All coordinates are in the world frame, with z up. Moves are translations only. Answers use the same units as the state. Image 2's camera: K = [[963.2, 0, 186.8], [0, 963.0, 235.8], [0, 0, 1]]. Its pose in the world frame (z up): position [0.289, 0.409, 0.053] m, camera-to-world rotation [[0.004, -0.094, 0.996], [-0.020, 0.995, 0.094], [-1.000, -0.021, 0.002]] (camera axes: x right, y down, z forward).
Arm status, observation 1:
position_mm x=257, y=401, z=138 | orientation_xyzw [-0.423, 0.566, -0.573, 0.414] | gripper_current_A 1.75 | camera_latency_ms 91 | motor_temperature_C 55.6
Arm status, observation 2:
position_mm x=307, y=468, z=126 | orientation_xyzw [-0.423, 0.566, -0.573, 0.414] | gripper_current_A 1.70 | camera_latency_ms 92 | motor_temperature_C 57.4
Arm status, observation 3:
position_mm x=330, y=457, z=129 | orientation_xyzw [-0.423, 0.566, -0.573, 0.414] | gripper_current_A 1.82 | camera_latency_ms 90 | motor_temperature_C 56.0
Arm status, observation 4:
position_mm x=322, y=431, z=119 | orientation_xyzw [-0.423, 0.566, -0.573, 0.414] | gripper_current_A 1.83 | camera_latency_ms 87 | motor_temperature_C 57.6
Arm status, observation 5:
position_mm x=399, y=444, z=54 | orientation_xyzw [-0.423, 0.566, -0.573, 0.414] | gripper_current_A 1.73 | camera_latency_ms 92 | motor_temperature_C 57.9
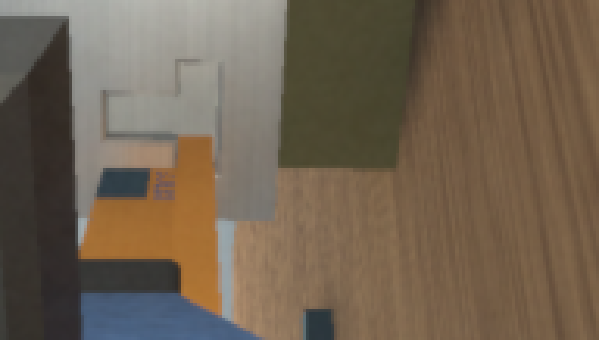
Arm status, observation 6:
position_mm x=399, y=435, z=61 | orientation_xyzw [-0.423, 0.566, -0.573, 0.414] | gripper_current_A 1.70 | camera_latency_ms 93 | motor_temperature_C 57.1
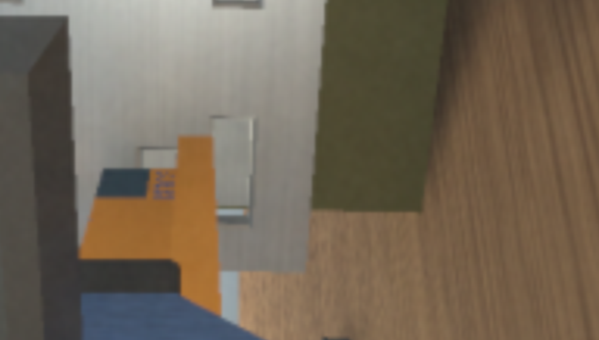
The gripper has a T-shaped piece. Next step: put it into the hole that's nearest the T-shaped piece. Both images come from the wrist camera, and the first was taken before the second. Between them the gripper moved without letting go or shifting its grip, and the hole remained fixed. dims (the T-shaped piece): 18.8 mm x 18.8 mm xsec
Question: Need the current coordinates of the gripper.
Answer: x=399, y=435, z=61

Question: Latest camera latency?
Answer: 93 ms

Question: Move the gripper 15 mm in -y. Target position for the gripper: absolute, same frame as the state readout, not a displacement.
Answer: x=399, y=420, z=61
